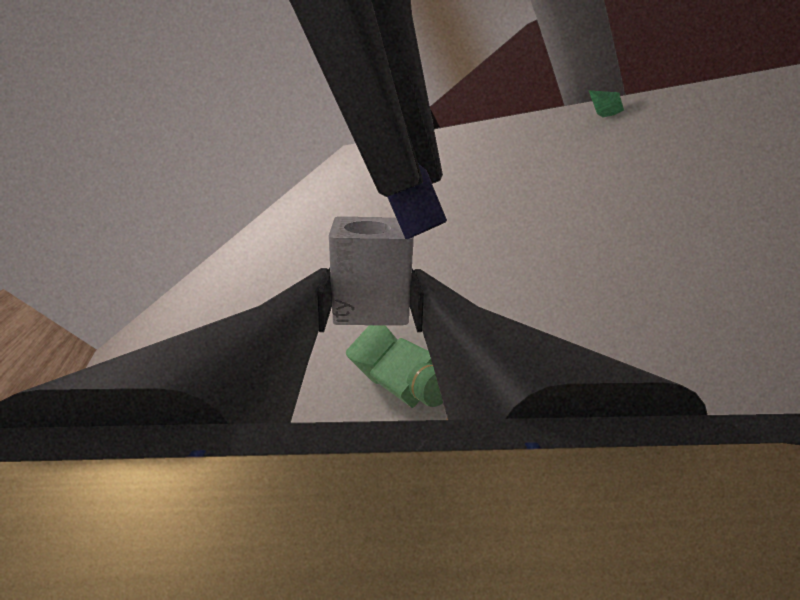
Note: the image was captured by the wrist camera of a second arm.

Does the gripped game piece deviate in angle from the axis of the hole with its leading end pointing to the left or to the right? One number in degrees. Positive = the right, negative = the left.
26
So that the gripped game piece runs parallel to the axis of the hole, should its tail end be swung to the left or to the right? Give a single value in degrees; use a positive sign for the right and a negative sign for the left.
26
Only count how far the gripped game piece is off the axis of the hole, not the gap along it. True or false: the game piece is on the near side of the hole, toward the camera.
True
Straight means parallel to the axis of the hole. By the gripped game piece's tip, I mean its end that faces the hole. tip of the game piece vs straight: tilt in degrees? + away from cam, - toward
-18°
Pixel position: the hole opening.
(367, 227)
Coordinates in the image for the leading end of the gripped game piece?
(426, 230)
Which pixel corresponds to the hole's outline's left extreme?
(344, 226)
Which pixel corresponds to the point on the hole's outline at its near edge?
(365, 234)
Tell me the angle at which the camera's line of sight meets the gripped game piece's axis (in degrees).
89
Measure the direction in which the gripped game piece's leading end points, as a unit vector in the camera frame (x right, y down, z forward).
[0.40, 0.90, 0.15]
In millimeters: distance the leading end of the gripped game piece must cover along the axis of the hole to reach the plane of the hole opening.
4 mm
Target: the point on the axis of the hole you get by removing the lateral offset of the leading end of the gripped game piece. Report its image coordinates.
(367, 216)
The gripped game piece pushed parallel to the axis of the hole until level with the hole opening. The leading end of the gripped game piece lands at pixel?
(425, 242)
